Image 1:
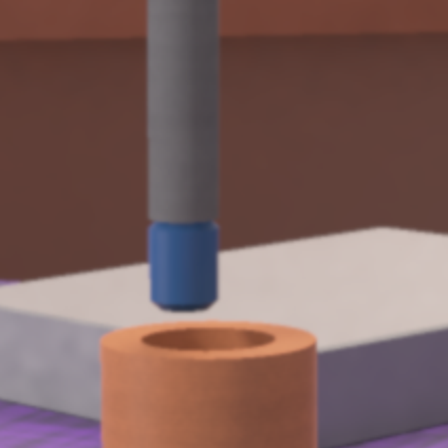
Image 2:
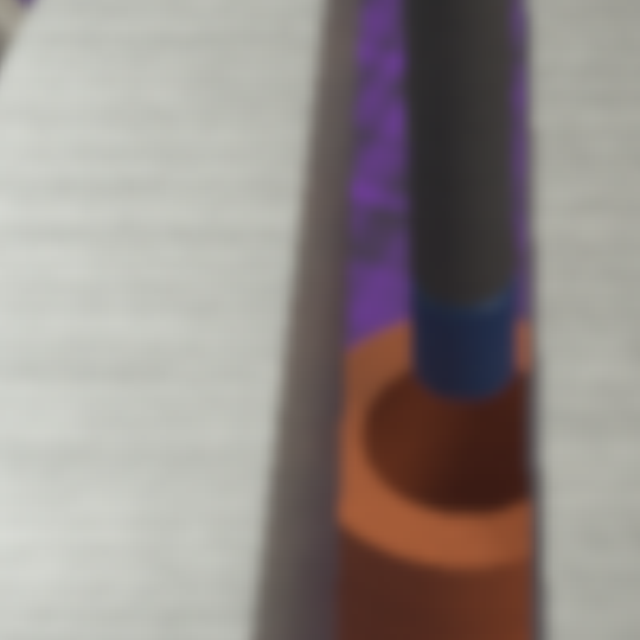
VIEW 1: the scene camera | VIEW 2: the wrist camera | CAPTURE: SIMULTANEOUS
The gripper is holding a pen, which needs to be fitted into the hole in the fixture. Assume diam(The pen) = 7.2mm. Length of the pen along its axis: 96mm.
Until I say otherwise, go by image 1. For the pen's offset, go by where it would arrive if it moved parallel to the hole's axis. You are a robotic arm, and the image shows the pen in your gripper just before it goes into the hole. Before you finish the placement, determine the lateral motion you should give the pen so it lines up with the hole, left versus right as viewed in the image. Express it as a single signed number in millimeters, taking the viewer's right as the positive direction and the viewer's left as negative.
+2.4 mm

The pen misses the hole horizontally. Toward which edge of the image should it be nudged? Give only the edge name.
right
